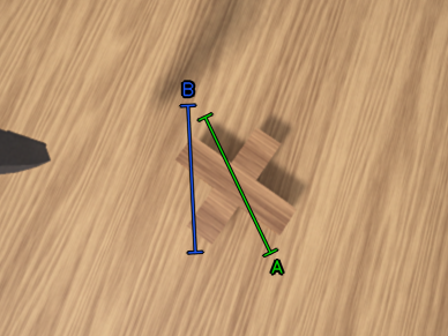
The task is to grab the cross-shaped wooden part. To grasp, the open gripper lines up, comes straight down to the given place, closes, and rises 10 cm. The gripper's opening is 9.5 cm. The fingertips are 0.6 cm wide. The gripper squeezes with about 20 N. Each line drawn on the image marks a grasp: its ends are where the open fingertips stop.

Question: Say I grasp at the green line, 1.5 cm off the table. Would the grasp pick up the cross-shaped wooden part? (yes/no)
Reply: yes
